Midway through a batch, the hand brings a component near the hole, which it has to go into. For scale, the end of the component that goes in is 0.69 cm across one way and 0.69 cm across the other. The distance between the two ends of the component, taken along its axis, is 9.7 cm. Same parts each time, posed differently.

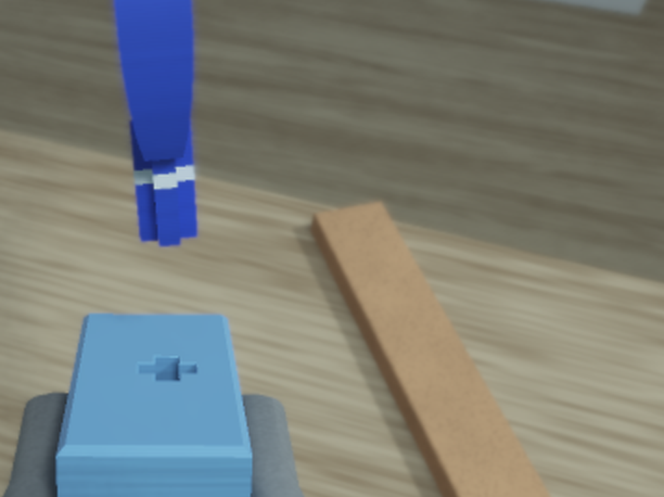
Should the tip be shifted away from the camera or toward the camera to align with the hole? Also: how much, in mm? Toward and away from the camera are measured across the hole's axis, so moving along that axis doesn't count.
1.7 mm away
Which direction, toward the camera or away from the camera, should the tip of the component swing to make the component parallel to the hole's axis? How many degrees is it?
5° toward
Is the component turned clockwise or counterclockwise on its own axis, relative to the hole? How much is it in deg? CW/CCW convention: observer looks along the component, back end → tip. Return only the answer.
3° counterclockwise
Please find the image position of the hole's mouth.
(166,367)
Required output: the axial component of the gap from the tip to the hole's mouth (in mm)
18.2

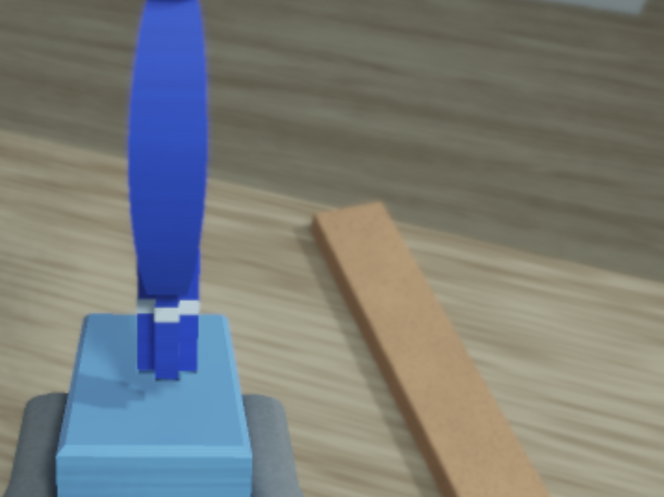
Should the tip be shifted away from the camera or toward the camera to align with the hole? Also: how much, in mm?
11.0 mm away
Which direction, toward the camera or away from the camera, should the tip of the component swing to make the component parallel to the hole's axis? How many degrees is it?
3° toward
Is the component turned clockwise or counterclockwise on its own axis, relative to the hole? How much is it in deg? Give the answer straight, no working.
2° clockwise
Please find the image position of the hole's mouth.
(166,367)
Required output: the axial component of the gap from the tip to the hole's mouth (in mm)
5.3

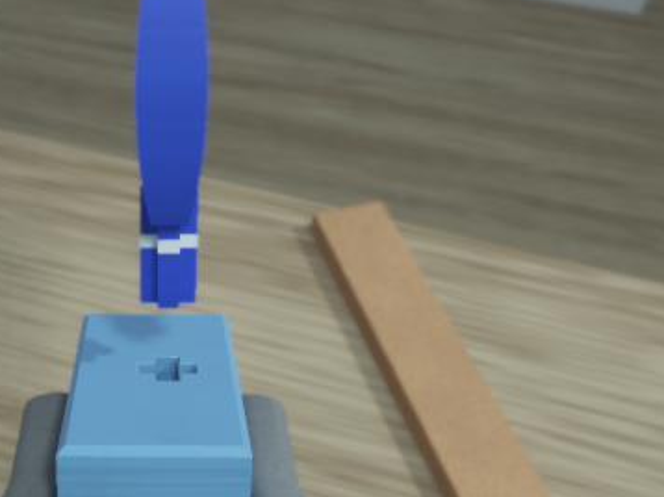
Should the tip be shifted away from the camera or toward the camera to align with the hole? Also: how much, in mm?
0.0 mm
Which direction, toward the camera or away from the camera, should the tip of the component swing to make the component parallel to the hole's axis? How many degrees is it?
0°
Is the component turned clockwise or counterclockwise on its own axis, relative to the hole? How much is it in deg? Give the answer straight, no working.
0°
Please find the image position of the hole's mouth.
(166,367)
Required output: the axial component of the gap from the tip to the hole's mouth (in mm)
9.4

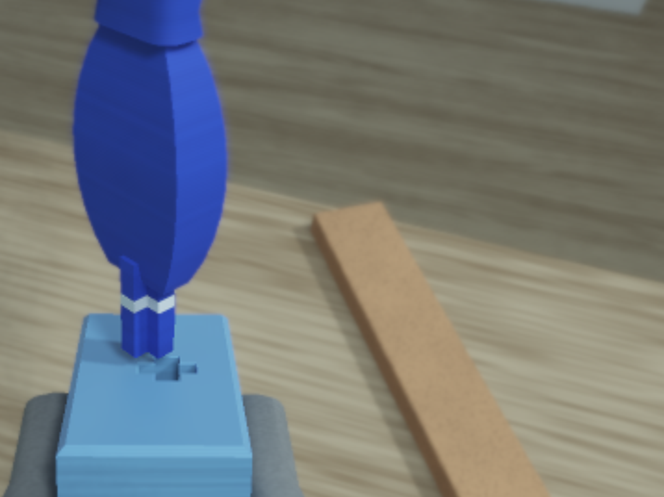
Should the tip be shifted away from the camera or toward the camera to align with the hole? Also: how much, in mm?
2.9 mm toward
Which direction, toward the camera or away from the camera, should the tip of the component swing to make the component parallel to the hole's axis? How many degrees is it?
13° toward
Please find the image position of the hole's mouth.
(166,367)
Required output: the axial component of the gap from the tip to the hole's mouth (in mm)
2.1
